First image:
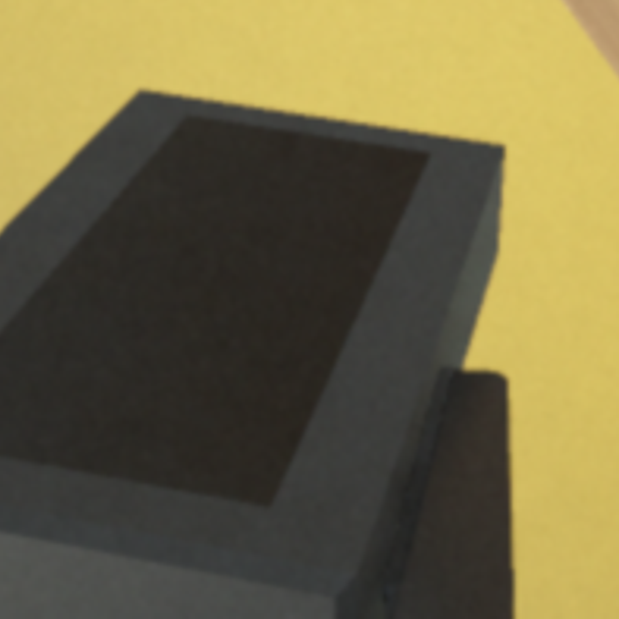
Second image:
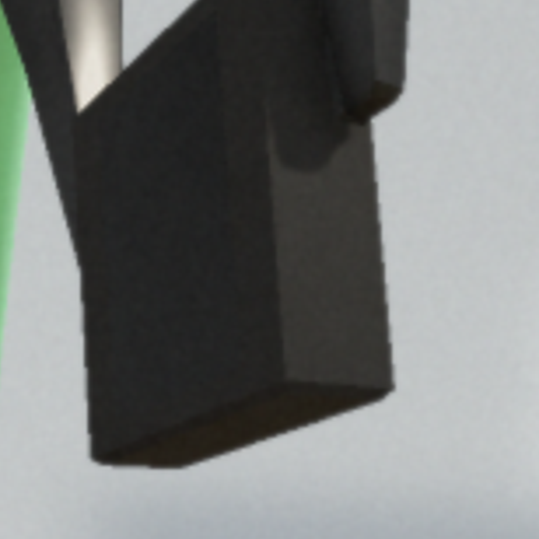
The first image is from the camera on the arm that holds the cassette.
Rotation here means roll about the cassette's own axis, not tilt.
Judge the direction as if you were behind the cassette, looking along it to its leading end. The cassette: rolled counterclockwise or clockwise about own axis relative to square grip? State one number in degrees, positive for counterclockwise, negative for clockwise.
-5

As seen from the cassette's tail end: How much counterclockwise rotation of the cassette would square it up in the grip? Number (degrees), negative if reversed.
5

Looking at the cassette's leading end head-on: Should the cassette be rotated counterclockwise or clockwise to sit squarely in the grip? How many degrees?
Clockwise, 5°

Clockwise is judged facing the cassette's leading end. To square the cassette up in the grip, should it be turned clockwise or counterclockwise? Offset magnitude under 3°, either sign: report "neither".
Clockwise
